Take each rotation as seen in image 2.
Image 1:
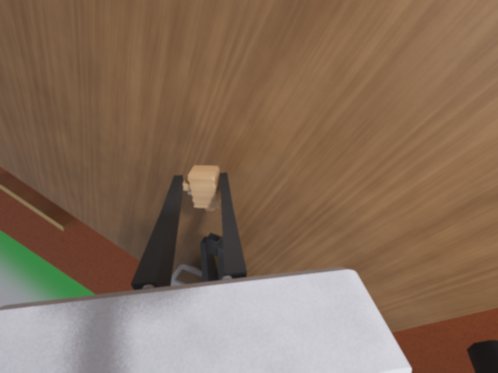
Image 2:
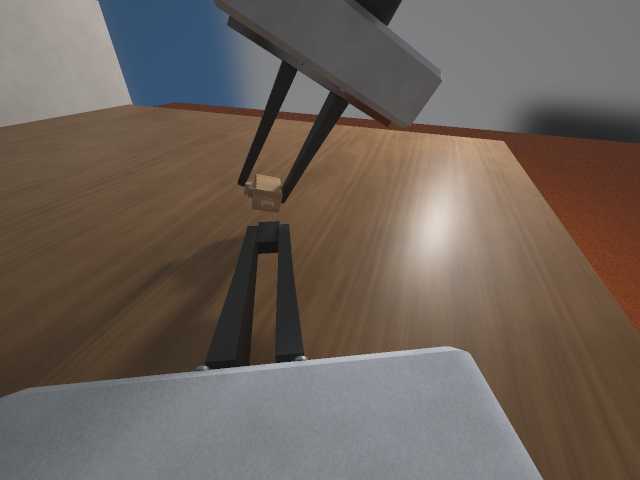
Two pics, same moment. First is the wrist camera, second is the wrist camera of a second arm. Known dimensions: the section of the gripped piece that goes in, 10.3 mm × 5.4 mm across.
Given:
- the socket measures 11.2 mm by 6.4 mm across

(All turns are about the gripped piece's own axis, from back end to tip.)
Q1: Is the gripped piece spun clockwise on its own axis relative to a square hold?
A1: no
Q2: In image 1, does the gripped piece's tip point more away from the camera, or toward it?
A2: away
